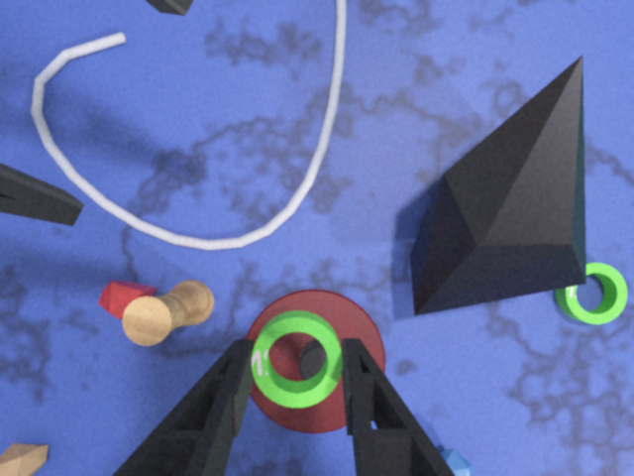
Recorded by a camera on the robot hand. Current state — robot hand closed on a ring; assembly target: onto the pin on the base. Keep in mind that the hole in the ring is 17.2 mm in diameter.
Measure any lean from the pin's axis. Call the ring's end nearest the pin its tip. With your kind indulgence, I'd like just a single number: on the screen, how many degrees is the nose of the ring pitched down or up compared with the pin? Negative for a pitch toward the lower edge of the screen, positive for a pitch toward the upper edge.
+4°

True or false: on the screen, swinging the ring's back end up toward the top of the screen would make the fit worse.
False

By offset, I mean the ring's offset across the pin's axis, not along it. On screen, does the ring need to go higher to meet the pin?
No

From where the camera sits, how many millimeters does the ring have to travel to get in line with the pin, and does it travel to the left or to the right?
6 mm, to the right

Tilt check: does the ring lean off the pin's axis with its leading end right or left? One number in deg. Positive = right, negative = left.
-1
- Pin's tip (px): (319, 366)
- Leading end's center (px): (297, 352)
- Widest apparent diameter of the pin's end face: 36 px
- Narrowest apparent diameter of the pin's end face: 36 px
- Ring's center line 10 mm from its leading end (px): (297, 361)
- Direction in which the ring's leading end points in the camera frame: [-0.02, -0.05, 1.00]
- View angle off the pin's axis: 11°
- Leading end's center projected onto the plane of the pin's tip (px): (303, 325)
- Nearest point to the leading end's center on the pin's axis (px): (318, 407)
